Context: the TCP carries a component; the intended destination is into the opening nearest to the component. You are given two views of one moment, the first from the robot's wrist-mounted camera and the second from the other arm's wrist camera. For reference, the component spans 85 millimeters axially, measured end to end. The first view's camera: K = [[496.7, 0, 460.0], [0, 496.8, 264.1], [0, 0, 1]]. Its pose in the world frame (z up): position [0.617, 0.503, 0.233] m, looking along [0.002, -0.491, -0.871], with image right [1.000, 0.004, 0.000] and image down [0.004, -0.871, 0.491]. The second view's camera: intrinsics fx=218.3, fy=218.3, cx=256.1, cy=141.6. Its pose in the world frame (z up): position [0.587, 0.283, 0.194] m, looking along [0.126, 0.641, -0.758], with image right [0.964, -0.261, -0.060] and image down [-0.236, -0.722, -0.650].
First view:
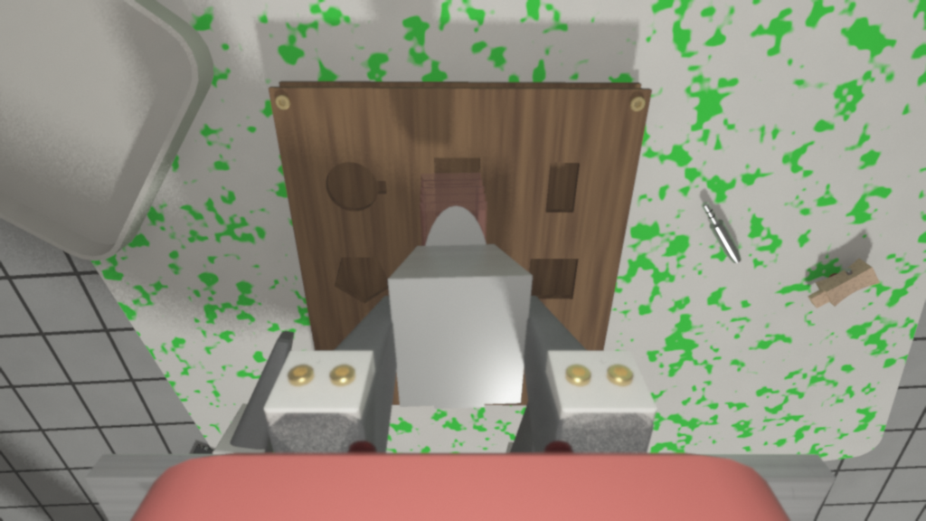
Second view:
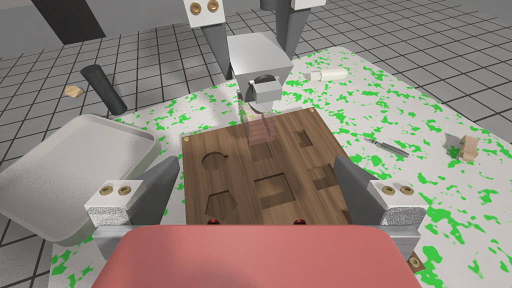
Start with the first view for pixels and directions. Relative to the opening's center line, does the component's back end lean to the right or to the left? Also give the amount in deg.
3 degrees right
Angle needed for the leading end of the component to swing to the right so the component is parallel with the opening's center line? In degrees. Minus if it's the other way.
3
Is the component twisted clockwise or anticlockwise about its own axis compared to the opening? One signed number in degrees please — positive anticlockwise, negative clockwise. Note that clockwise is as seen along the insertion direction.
0
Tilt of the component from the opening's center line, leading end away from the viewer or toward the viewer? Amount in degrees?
3 degrees toward
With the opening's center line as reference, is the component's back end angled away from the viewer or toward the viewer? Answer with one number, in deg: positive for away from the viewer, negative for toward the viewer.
3
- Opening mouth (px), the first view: [457, 187]
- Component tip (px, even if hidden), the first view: [450, 208]
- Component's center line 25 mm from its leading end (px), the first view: [452, 238]
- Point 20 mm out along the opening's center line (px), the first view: [456, 204]
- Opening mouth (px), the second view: [259, 149]
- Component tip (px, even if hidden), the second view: [255, 134]
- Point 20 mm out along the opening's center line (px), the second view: [258, 136]
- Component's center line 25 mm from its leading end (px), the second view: [255, 116]
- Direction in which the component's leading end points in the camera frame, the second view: [0.00, 0.62, 0.79]
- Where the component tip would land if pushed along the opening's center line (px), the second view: [256, 150]
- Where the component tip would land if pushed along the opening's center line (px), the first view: [451, 188]
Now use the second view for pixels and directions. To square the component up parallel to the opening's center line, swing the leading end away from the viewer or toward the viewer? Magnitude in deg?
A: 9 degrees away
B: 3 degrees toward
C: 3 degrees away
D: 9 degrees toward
B
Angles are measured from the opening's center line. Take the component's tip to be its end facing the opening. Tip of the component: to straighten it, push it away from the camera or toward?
Toward
